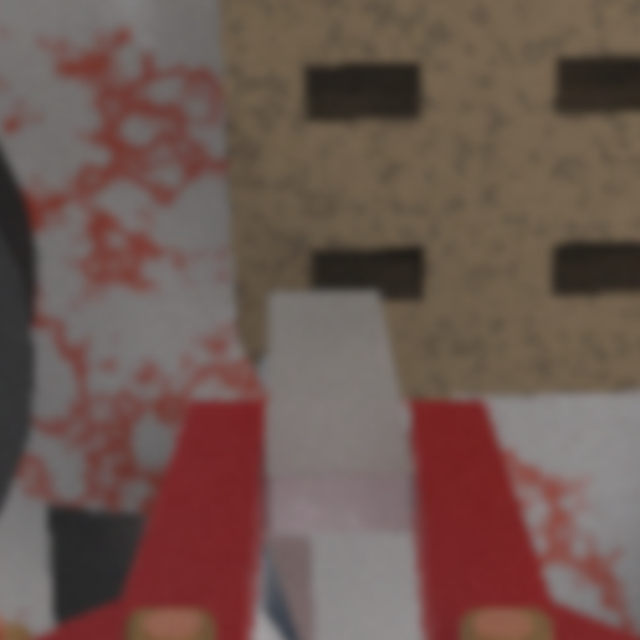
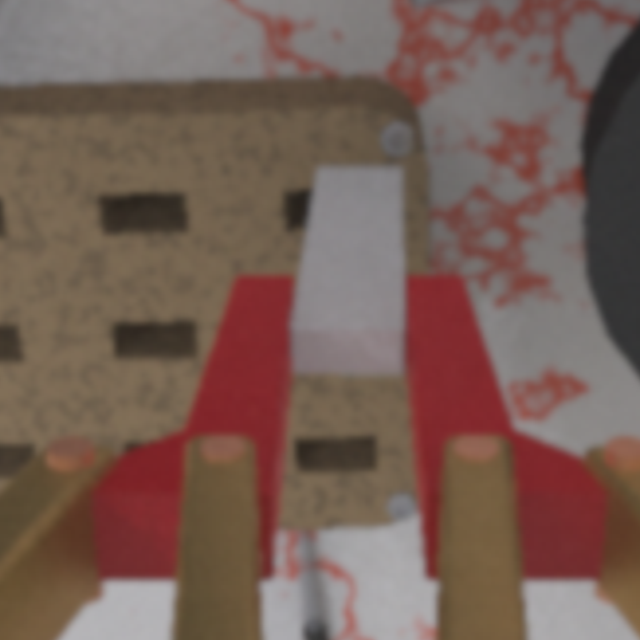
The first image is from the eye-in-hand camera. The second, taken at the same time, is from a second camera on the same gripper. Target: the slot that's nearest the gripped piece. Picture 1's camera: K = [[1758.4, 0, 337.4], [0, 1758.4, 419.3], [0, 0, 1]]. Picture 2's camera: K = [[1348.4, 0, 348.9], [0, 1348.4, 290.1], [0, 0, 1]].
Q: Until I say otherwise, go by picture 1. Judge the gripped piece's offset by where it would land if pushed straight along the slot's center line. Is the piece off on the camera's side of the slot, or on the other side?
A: the other side
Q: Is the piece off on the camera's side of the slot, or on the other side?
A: the other side
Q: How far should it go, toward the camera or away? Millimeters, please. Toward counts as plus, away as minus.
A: +5 mm
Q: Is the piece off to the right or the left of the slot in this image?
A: The left
